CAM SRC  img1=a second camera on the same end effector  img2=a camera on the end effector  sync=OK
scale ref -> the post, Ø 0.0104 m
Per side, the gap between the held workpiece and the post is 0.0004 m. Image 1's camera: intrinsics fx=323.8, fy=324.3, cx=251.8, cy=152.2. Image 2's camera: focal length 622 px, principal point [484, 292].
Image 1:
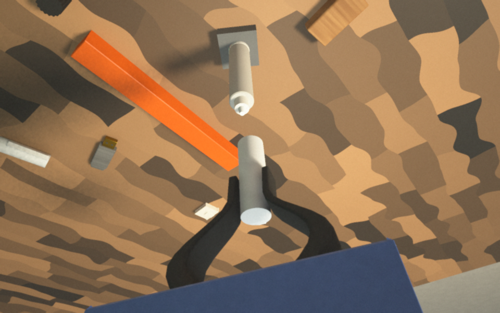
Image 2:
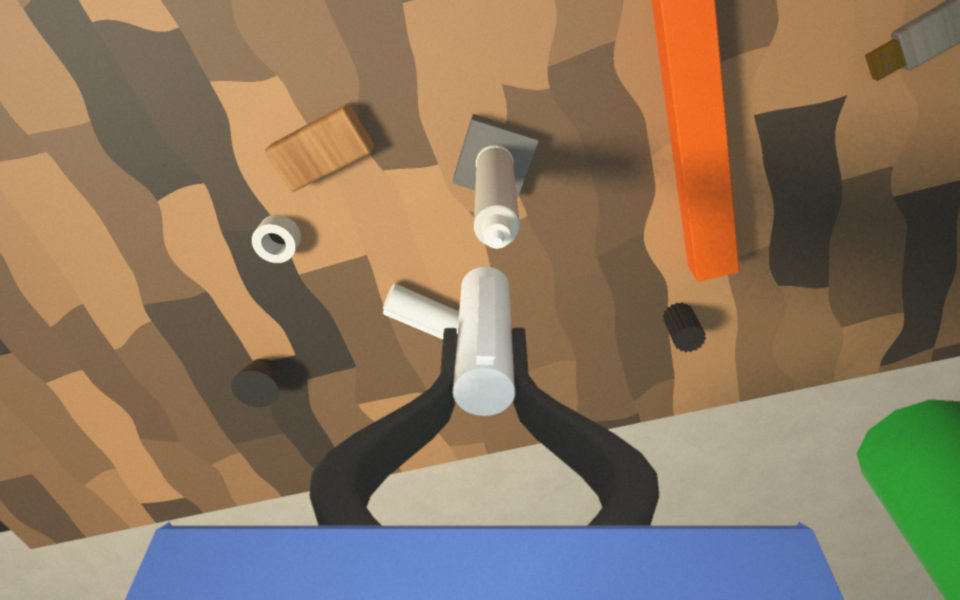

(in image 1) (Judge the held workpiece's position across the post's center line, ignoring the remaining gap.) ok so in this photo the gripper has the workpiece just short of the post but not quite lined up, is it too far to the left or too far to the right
too far to the right
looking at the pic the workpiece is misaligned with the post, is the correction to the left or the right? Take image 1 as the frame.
to the left
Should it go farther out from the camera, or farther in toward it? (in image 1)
Farther out from the camera, 2 mm.
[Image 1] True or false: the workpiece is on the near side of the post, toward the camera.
True
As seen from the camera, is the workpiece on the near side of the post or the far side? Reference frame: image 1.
near
